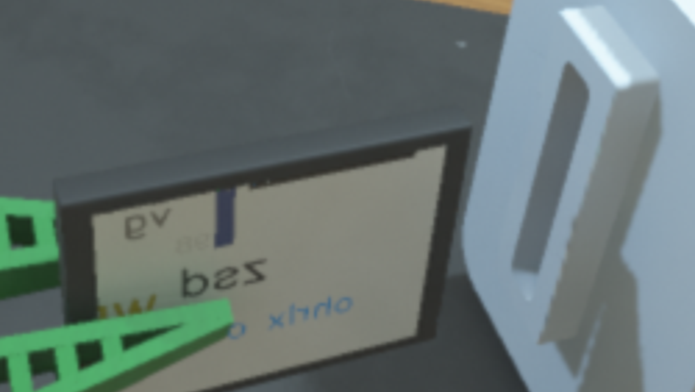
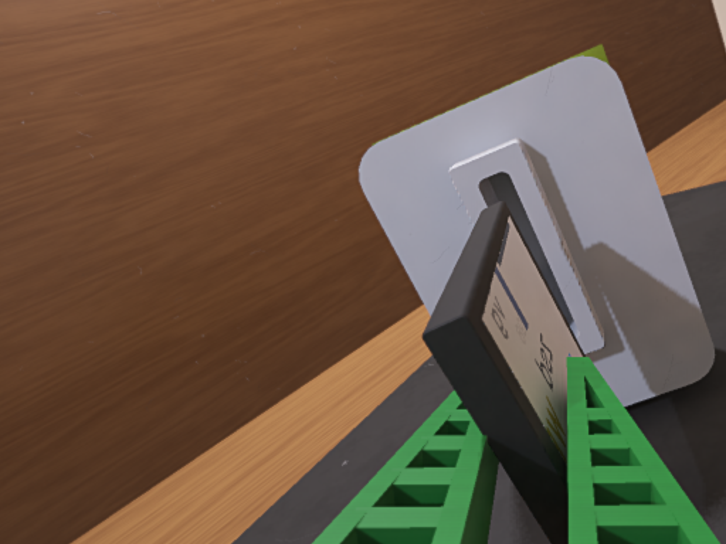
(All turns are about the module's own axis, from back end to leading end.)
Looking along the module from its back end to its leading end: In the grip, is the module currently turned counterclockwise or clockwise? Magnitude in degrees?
counterclockwise, 25°
